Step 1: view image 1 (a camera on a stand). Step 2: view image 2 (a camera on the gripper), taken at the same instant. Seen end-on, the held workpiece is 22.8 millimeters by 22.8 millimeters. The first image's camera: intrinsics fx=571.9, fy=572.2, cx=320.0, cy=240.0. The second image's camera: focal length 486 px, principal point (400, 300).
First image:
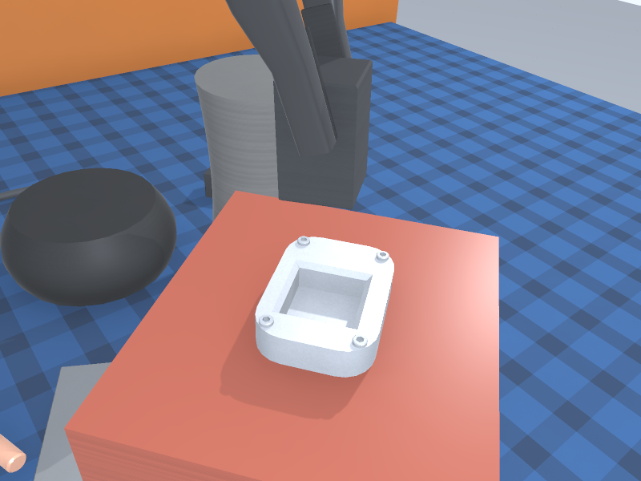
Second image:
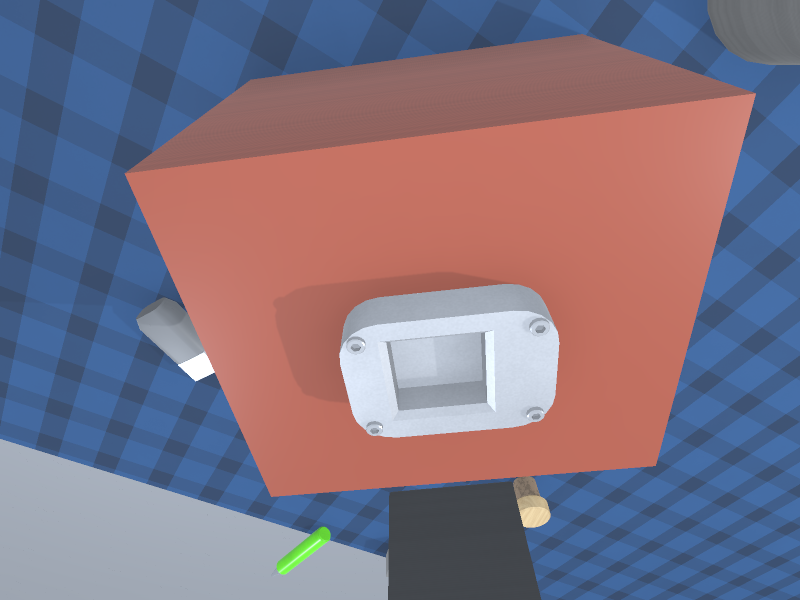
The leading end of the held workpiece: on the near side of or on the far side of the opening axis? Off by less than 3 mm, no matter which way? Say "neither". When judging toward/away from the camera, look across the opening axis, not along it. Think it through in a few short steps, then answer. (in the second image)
The second image: tip at (454, 521), opening at (439, 378)
The first image: tip at (324, 187), opening at (324, 292)
Let g be the gap along the axis, d the offset away from the second image's camera, and s the offset to the right in the second image
s ≈ -0.1 mm
In the second image it looks 28.1 mm out along the axis: 0.69 g + 0.72 d = 28.1
In the first image it looks -2.4 mm across the axis (right is positive): 0.98 d + 0.19 s = -2.4
Solving: g = 43.3 mm, d = -2.4 mm
So: neither
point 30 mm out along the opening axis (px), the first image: (329, 223)
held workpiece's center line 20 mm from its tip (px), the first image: (324, 128)
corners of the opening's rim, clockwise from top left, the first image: (299, 263), (366, 276), (353, 324), (279, 308)
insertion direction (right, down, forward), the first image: [-0.05, 0.80, 0.59]
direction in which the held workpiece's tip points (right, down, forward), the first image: [0.00, 0.82, 0.58]
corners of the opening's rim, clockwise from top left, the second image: (386, 347), (486, 337), (488, 407), (398, 415)
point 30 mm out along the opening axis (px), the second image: (449, 472)
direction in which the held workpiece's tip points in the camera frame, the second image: [-0.01, -0.52, 0.86]
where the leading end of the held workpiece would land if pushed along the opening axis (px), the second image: (438, 372)
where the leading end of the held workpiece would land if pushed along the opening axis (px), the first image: (318, 290)

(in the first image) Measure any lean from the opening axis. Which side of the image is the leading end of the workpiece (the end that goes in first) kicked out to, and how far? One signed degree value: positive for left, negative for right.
-3°
